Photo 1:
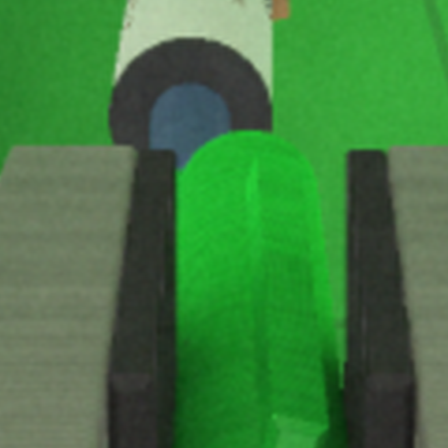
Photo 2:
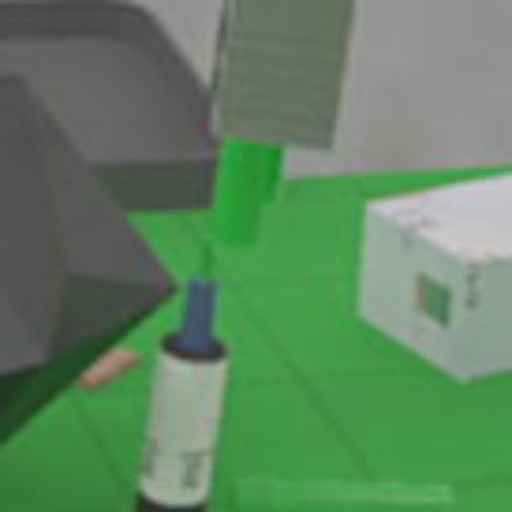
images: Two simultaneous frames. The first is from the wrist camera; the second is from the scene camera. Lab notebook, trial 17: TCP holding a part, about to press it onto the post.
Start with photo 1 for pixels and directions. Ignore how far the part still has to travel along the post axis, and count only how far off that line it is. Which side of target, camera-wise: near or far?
Near.
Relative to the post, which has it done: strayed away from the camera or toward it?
toward
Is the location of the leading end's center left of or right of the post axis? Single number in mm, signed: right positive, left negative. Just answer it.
4.4
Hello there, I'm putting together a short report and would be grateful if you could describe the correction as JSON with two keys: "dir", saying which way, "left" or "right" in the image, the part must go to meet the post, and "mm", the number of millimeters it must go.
{"dir": "left", "mm": 4.4}
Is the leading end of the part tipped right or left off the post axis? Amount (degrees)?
Left, 2°
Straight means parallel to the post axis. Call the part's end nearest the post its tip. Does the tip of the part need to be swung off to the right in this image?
Yes.
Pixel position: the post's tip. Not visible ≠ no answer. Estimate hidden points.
(180, 240)
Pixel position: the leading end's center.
(248, 194)
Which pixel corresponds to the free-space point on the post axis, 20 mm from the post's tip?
(169, 382)
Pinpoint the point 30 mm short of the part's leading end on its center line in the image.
(259, 419)
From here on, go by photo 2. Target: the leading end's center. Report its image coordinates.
(234, 239)
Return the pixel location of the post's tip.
(209, 236)
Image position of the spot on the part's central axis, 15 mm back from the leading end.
(245, 164)
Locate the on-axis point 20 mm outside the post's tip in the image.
(224, 136)
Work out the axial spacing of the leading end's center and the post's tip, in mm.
2.0 mm
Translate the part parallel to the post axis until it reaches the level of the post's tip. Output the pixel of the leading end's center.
(232, 249)
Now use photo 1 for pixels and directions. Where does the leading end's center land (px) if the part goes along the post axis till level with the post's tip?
(248, 182)
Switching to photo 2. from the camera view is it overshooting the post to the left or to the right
to the right
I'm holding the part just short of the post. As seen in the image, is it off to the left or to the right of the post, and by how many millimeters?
To the right, 4.5 mm
